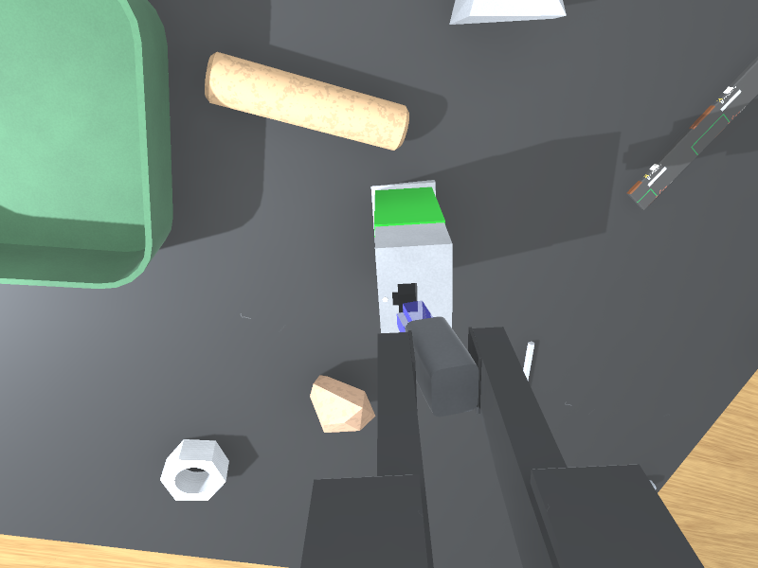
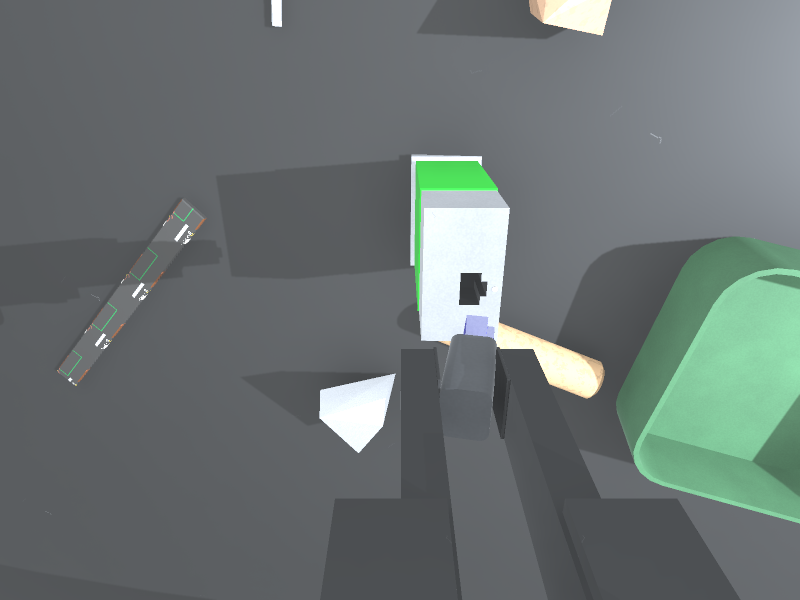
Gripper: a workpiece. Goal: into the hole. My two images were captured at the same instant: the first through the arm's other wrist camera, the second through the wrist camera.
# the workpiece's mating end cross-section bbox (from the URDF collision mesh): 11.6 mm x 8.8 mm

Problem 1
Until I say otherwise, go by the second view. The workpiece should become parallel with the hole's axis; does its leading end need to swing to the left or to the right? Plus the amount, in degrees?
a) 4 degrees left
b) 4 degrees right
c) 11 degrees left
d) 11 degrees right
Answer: c
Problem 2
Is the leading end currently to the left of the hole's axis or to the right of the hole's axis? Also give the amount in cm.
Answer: left, 0.2 cm
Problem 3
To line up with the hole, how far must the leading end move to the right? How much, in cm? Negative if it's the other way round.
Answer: +0.2
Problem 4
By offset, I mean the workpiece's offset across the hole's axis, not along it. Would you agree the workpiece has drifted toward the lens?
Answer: No
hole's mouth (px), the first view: (407, 298)
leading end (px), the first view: (412, 317)
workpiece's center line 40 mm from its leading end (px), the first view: (453, 388)
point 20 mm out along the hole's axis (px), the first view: (411, 324)
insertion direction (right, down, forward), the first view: [0.00, -0.43, 0.90]
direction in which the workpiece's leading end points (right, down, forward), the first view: [-0.20, -0.40, 0.89]
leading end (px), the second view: (476, 331)
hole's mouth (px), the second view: (470, 289)
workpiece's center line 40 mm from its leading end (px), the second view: (464, 412)
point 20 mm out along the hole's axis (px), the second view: (478, 315)
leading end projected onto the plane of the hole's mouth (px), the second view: (467, 300)
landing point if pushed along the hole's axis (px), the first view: (409, 287)
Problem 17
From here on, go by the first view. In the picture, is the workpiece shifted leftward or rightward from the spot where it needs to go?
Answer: It's shifted rightward.
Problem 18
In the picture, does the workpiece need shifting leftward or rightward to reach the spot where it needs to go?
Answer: It needs shifting leftward.
